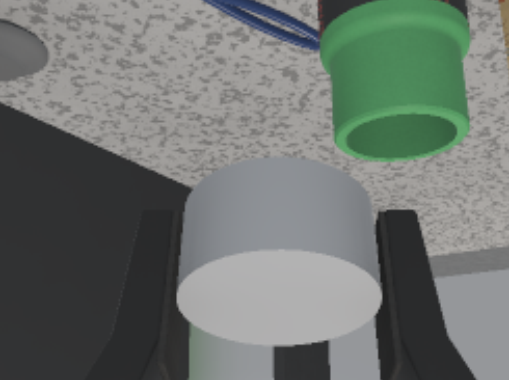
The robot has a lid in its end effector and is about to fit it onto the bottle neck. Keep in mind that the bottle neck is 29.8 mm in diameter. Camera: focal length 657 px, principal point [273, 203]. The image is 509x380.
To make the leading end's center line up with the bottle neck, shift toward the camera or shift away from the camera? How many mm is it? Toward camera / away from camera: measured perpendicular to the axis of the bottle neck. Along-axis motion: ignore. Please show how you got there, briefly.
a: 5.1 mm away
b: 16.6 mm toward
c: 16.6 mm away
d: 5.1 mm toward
Leading end at [278, 215], bottle neck at [400, 137]
Gap along the axis ≈ 21.8 mm
Pushed straight on, it lands at [276, 112]
Its miss has a component of 32.7 px toward the camera
Scale that way ≈ 1.97 px/mm
Offset = 32.7 / 1.97 = 16.6 mm
Answer: c

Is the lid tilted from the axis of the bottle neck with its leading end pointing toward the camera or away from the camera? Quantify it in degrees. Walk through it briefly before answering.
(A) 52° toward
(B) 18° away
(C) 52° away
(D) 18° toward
If it were straight, the lid would be seen about 73° from end-on
It's seen about 55° from end-on
Its back end leans 73 - 55 = 18° toward the camera, so its leading end points away from the camera
Answer: B

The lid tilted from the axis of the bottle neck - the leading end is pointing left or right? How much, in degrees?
left, 1°

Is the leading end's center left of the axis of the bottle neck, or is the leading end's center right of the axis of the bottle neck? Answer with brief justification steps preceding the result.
Leading end at [278, 215], bottle neck at [400, 137]
Gap along the axis ≈ 21.8 mm
Pushed straight on, it lands at [276, 112]
Its miss has a component of 122.4 px left
Scale that way ≈ 4.73 px/mm
Offset = 122.4 / 4.73 = 25.9 mm
Answer: left
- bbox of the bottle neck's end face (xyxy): [336, 109, 467, 161]
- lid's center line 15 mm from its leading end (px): [278, 284]
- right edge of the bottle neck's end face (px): [466, 133]
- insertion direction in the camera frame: [-0.01, -0.95, 0.31]
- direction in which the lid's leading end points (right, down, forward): [0.00, -0.81, 0.59]
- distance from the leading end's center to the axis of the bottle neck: 30.7 mm
